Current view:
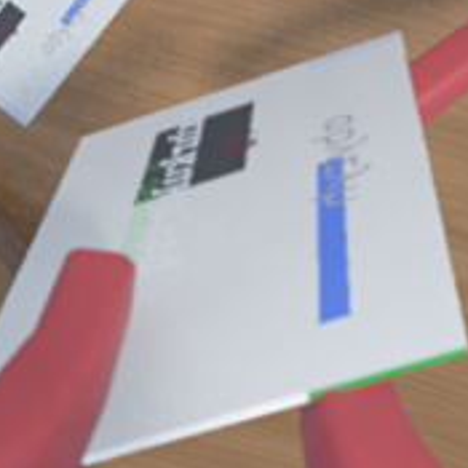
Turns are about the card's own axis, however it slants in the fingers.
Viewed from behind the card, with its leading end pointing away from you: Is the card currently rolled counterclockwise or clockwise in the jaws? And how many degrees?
Counterclockwise, 28°

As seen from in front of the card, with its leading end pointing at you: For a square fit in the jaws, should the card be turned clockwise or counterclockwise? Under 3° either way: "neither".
Counterclockwise

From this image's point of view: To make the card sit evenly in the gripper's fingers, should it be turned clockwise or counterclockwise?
Clockwise
